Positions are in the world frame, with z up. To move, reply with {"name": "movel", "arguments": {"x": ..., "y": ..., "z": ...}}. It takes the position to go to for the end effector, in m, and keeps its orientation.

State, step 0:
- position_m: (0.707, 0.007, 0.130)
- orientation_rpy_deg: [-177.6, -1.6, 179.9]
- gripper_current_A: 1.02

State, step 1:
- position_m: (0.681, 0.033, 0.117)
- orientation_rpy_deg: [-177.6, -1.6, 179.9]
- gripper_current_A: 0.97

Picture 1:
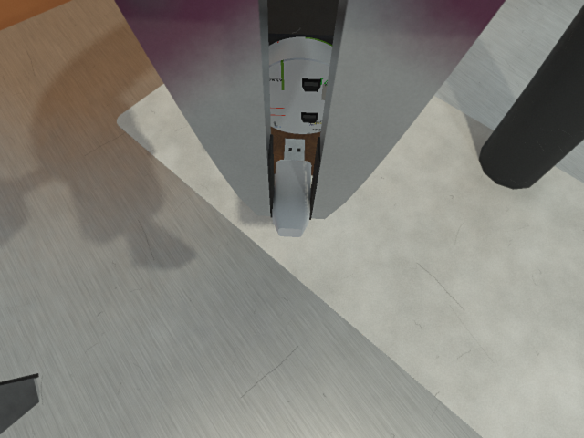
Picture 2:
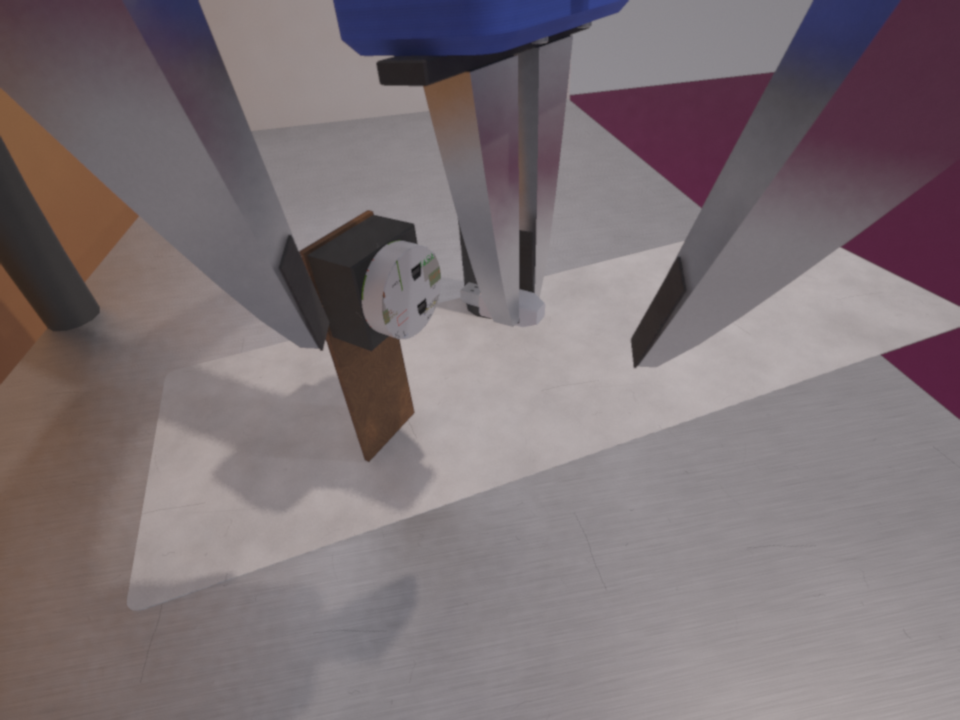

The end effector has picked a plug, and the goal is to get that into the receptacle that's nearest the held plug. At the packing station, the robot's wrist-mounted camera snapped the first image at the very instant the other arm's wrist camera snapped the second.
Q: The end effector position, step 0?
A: (0.707, 0.007, 0.130)
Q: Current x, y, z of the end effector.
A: (0.681, 0.033, 0.117)
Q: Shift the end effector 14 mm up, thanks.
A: {"name": "movel", "arguments": {"x": 0.681, "y": 0.033, "z": 0.131}}
